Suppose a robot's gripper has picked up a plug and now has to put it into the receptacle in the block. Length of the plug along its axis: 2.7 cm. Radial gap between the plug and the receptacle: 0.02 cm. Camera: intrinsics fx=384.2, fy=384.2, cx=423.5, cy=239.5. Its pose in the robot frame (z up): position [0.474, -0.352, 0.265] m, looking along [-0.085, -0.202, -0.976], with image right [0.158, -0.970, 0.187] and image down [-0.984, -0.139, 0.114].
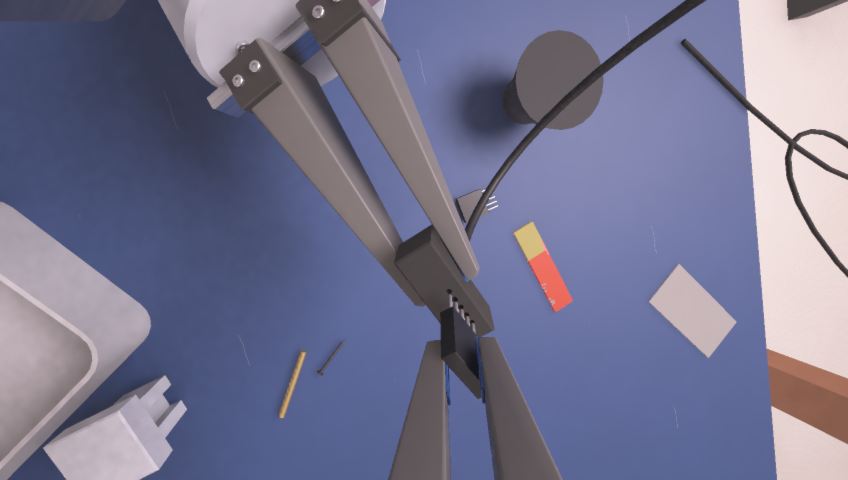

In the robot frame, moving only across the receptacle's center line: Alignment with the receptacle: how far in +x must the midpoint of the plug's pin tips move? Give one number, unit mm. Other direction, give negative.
-0.1
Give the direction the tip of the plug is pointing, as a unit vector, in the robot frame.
[0.41, -0.13, -0.90]
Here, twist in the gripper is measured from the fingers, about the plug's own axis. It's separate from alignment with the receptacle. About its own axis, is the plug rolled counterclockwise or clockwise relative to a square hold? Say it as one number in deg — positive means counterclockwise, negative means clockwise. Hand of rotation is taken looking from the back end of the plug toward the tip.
28.2
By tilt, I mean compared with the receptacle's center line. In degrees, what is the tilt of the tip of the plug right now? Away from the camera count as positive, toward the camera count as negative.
-8.0°
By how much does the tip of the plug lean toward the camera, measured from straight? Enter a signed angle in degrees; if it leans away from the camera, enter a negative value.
8.0°
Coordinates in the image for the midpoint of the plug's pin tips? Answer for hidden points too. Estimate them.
(461, 310)
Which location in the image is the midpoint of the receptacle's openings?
(460, 307)
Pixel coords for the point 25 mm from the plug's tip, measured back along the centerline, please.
(466, 371)
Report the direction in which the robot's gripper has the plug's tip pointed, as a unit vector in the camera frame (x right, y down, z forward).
[0.03, -0.49, 0.87]
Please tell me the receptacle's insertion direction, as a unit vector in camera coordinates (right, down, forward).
[0.04, -0.36, 0.93]
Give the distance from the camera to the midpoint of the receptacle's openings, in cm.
12.9 cm
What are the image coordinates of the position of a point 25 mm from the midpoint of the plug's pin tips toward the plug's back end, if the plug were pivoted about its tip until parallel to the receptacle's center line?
(465, 361)
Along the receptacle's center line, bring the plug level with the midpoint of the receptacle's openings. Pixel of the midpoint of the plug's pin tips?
(461, 307)
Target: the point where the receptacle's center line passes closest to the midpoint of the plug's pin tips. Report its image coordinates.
(460, 311)
